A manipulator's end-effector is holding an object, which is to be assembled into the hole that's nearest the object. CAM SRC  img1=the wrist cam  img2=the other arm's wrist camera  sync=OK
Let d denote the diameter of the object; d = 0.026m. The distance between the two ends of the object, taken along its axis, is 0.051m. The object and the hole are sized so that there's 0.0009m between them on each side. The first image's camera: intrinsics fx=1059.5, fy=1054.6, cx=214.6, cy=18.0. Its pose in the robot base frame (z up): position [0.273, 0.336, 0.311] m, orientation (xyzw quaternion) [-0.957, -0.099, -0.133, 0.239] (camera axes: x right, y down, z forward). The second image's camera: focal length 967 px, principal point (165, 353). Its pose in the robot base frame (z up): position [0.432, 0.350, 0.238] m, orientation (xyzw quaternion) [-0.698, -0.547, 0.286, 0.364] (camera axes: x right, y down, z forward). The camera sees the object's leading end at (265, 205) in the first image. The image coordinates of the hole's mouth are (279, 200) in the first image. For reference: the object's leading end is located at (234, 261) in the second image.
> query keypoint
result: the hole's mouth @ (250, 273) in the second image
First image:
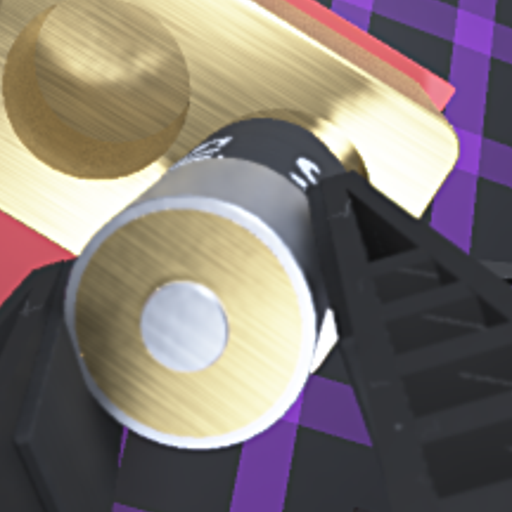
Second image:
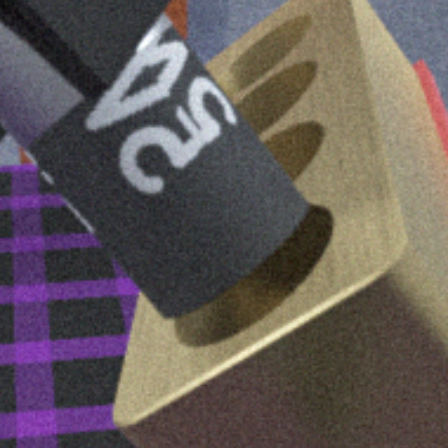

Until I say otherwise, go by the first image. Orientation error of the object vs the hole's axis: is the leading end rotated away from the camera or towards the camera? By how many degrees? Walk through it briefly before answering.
Leading end at (265, 205)
50 mm back along its center line: (186, 324)
If it were straight, that would be at (268, 362)
The difference has a component of 36.6 px towards the camera
At about 9.55 px/mm, that's 36.6 / 9.55 = 3.8 mm
Its rear end leans asin(3.8 / 50) = 4° that way, so its leading end points away from the camera
Answer: 4° away
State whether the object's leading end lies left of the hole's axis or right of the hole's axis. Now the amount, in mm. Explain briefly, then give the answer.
Leading end at (265, 205), hole at (279, 200)
Gap along the axis ≈ 2.2 mm
Pushed straight in, it lands at (265, 200)
Its miss has a component of 14.0 px left
Scale that way ≈ 6.79 px/mm
Offset = 14.0 / 6.79 = 2.1 mm
Answer: 2.1 mm left
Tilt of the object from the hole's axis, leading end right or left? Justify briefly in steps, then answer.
Leading end at (265, 205)
50 mm back along its center line: (186, 324)
If it were straight, that would be at (268, 362)
The difference has a component of 81.1 px left
At about 10.09 px/mm, that's 81.1 / 10.09 = 8.0 mm
Its rear end leans asin(8.0 / 50) = 9° that way, so its leading end points right
Answer: right
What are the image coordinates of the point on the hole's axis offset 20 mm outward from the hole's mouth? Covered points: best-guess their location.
(282, 247)
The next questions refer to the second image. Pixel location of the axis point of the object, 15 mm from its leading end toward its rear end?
(168, 177)
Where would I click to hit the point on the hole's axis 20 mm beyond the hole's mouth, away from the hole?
(159, 167)
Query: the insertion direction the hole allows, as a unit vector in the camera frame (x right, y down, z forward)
[0.63, 0.67, 0.39]
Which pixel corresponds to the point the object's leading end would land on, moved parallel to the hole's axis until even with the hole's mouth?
(244, 272)
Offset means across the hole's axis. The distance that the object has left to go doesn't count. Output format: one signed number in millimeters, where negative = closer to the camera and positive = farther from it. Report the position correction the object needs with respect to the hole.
-2.0
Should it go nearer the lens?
Yes
